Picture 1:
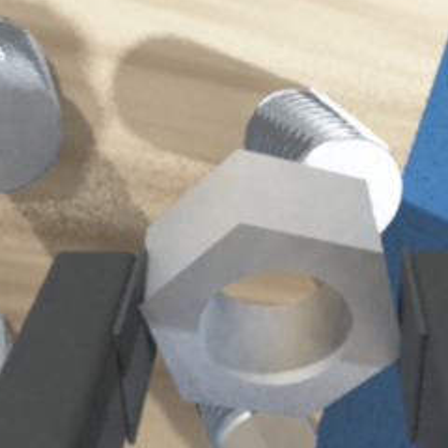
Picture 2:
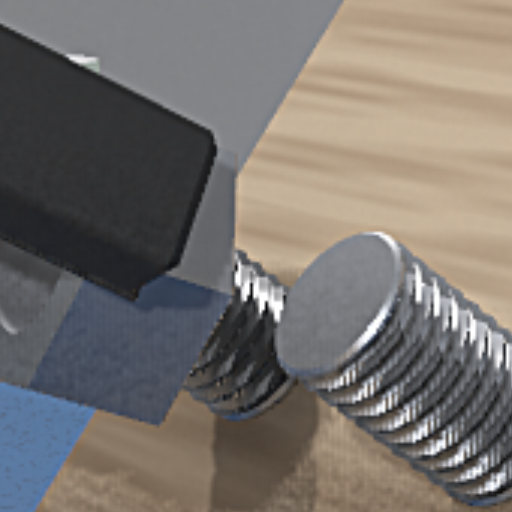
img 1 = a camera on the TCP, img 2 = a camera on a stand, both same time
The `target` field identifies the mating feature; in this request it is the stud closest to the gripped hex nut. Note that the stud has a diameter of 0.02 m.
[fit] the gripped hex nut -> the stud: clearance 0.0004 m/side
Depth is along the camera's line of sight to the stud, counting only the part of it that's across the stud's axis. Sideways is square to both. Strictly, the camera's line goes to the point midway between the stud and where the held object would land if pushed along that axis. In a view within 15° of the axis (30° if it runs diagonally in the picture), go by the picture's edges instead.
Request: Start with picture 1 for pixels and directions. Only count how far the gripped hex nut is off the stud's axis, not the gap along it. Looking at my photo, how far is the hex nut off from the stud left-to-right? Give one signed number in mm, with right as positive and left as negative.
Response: -15.9 mm

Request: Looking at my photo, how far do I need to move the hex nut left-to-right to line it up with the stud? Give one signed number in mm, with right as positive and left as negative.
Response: +15.9 mm

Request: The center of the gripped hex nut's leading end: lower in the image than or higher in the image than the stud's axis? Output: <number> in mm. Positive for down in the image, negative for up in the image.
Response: 3.1

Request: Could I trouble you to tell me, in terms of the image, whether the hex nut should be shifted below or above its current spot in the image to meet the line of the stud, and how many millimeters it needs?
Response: Above, 3.1 mm

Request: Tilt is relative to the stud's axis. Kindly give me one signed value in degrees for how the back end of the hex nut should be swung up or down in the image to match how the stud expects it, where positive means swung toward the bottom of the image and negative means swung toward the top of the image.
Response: -13°

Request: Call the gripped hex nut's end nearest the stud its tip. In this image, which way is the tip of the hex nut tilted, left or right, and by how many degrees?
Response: Right, 12 degrees

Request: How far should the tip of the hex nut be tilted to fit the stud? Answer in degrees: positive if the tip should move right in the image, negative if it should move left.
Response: -12°
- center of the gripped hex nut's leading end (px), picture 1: [271, 253]
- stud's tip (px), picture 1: [348, 195]
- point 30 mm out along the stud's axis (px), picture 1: [422, 273]
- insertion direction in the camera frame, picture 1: [-0.29, -0.47, 0.83]
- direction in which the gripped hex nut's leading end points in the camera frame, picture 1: [-0.06, -0.68, 0.73]
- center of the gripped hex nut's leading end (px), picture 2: [167, 285]
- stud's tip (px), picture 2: [334, 300]
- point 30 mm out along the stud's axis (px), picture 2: [151, 157]
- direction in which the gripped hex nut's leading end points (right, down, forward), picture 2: [0.87, 0.24, 0.44]
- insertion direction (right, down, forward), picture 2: [0.68, 0.47, 0.56]
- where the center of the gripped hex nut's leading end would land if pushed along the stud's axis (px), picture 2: [234, 335]
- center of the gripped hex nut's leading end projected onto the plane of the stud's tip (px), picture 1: [252, 224]
